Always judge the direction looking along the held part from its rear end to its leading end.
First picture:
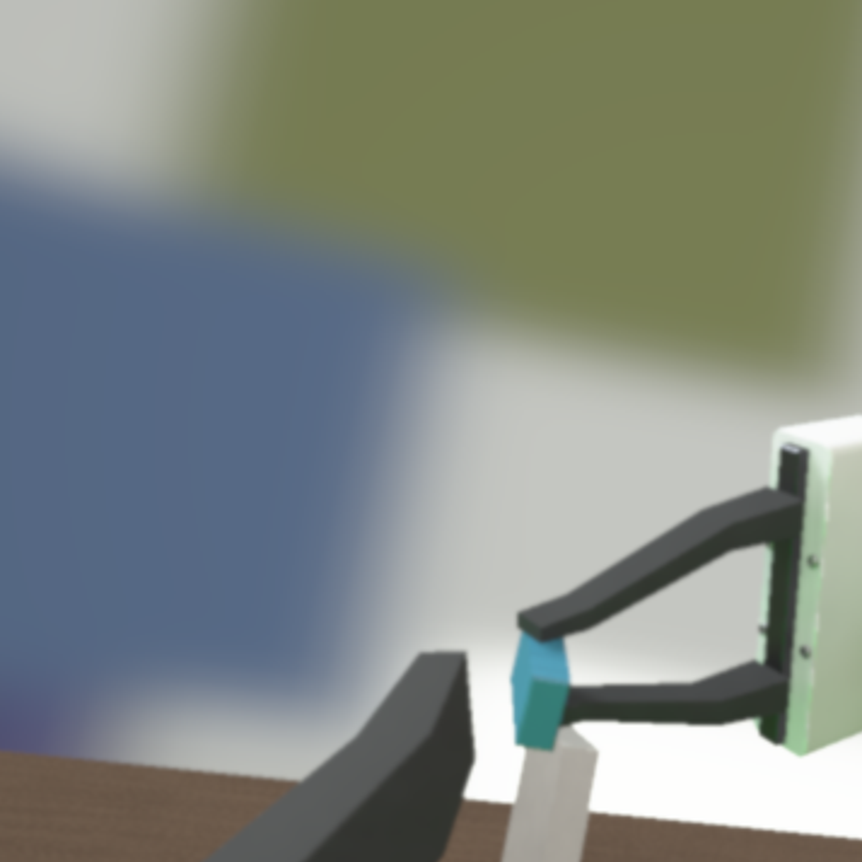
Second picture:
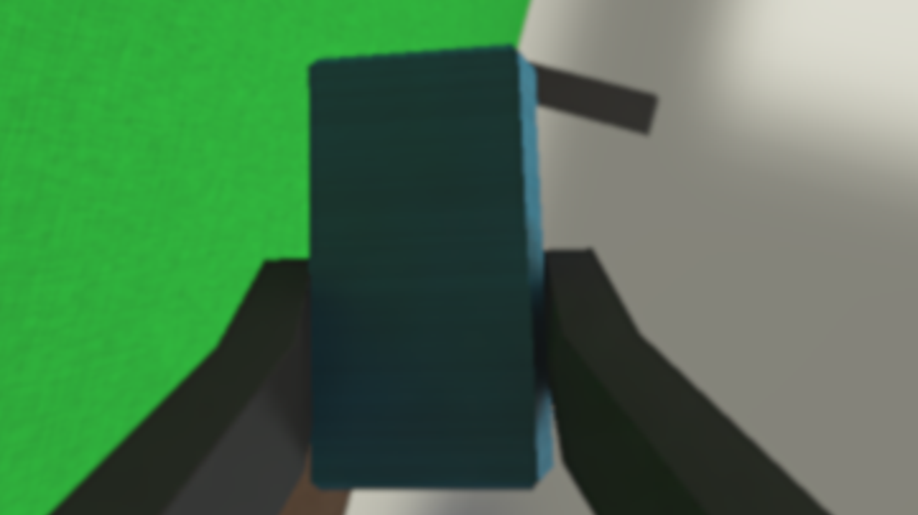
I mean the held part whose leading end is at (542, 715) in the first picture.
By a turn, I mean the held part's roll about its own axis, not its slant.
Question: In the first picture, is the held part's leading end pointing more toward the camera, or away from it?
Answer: toward
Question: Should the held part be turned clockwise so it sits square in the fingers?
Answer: yes
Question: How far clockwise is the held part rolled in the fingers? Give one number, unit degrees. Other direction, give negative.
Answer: -12
